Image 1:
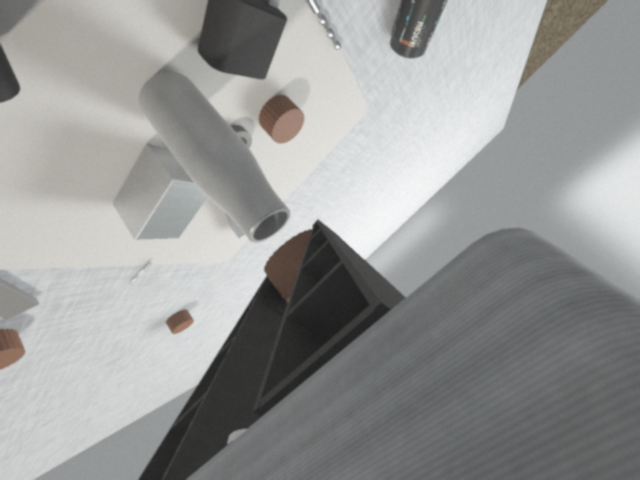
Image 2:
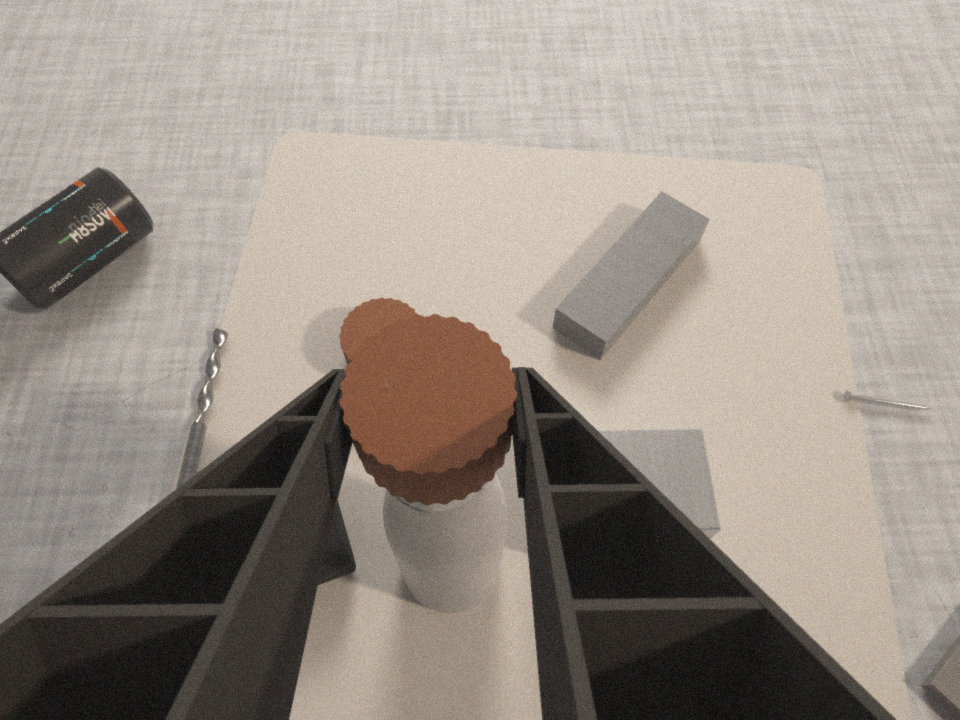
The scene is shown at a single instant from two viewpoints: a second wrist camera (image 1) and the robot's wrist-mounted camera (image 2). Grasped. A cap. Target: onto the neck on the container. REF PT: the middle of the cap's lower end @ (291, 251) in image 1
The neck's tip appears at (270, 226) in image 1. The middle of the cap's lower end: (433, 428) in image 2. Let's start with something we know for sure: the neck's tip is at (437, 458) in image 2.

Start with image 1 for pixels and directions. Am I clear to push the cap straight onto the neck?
Yes. It's lined up and straight, so guide it straight on.
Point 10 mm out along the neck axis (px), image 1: (283, 241)
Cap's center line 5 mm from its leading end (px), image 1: (297, 259)
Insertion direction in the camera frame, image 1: [-0.62, -0.73, 0.28]
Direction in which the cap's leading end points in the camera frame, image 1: [-0.62, -0.73, 0.28]
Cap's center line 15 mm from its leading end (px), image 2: (429, 395)
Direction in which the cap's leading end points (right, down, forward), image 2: [0.00, 0.47, 0.88]
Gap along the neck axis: 16.0 mm
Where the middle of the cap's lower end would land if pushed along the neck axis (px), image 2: (437, 457)
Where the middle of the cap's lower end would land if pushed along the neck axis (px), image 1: (271, 226)
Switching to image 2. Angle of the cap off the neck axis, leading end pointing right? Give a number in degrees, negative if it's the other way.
0
